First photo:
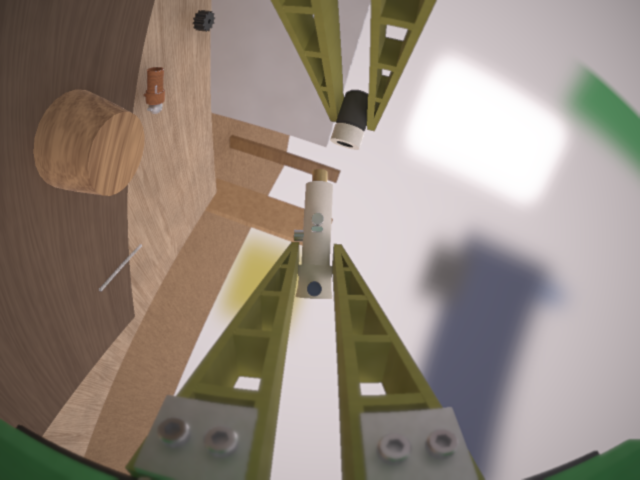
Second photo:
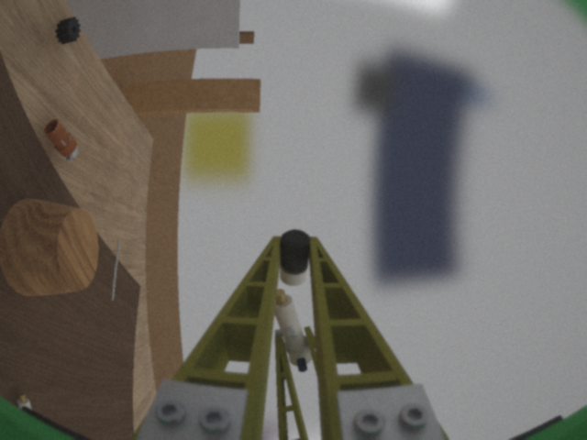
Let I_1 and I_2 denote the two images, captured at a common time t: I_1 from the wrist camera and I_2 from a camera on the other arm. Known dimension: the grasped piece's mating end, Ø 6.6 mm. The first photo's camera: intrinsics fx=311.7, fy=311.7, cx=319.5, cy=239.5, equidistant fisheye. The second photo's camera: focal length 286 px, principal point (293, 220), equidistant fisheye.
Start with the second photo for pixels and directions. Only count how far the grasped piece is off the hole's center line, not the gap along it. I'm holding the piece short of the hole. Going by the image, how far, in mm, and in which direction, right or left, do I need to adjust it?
7 mm, right
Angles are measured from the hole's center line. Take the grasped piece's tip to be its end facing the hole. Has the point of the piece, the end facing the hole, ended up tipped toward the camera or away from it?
Away from it
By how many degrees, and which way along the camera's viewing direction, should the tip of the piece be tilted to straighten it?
10° toward the camera
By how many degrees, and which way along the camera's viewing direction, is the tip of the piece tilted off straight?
10° away from the camera
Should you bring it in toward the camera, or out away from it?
In toward the camera
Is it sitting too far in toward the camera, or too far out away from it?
Too far out away from it
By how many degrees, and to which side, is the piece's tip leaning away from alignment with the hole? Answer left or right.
16 degrees, left
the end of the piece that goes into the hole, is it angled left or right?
left
